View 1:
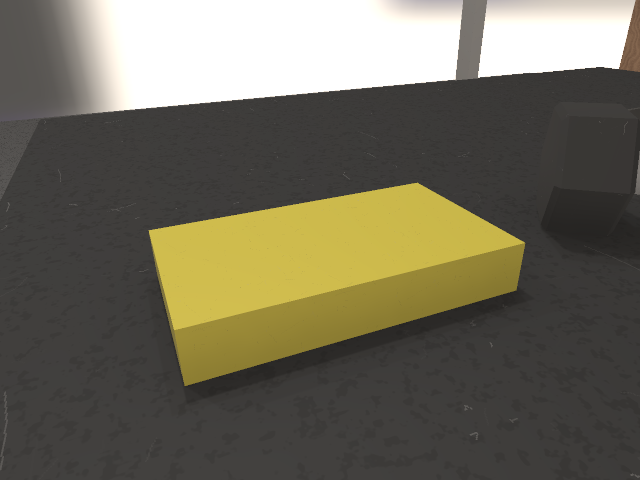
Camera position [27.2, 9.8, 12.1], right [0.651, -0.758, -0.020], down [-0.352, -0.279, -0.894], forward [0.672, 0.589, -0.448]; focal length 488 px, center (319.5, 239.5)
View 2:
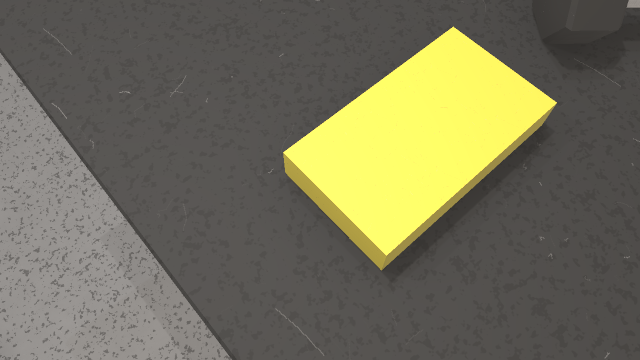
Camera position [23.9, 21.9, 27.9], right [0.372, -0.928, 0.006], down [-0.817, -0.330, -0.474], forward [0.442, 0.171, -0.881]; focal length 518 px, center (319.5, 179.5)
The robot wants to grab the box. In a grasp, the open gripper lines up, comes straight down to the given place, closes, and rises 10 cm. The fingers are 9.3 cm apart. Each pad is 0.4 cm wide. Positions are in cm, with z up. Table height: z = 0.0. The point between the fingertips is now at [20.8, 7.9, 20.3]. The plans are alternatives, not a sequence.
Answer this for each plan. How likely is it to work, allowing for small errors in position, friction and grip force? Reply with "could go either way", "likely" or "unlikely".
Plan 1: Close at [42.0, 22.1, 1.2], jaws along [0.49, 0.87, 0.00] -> could go either way
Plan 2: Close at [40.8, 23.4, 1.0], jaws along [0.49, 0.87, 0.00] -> likely
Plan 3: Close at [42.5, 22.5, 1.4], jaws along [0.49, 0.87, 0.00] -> likely
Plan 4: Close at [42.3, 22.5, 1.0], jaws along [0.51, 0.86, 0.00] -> likely
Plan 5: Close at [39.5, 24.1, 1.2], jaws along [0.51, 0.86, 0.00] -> likely
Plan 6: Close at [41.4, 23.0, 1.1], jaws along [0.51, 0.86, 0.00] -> likely
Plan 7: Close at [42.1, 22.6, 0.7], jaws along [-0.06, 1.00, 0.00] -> unlikely
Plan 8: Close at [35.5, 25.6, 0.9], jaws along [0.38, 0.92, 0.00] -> unlikely
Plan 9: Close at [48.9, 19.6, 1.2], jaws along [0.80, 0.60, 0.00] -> unlikely
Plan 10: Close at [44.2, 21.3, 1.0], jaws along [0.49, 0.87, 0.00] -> likely
